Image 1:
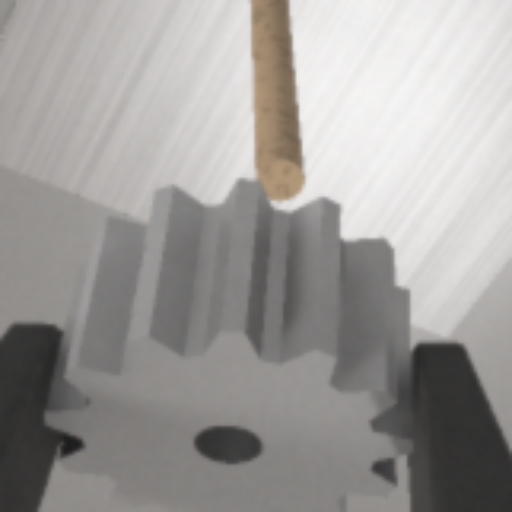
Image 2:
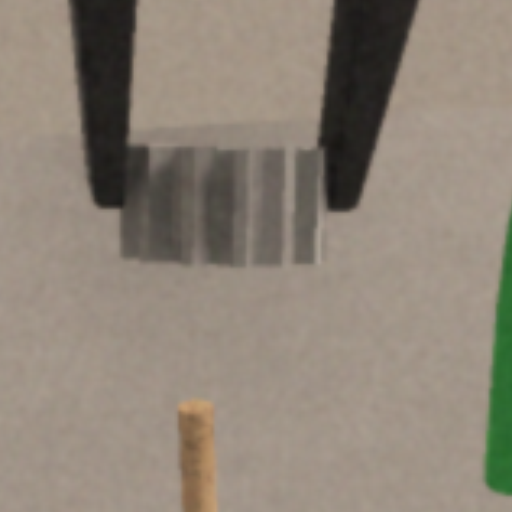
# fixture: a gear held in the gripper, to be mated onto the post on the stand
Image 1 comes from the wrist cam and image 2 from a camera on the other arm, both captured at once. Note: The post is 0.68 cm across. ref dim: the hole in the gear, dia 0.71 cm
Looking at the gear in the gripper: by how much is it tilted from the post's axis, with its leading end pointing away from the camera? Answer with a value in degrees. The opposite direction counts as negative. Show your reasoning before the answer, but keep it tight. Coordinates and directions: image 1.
If it were straight, the gear would be seen about 39° from end-on
It's seen about 51° from end-on
Its rear end leans 51 - 39 = 12° away from the camera, so its leading end points towards the camera
So: -12
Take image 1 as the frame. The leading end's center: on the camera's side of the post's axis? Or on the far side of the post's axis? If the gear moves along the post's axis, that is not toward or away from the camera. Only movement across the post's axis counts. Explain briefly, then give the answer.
Image 1: leading end at (243, 295), post at (280, 181)
Image 2: leading end at (222, 257), post at (195, 406)
Let g be the gap along the axis, d the offset away from image 1's camera, and s the offset to the right in image 1
s ≈ -5.1 mm
In image 1 it looks 12.8 mm out along the axis: 0.56 g + 0.83 d + 0.02 s = 12.8
In image 2 it looks 26.7 mm out along the axis: 0.93 g + 0.37 d - 0.08 s = 26.7
Solving: g = 30.2 mm, d = -4.8 mm
So: camera's side
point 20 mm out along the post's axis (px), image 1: (285, 271)
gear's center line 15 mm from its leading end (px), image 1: (232, 406)
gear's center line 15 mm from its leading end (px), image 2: (224, 173)
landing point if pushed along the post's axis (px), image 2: (227, 412)
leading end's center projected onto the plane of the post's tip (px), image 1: (241, 152)
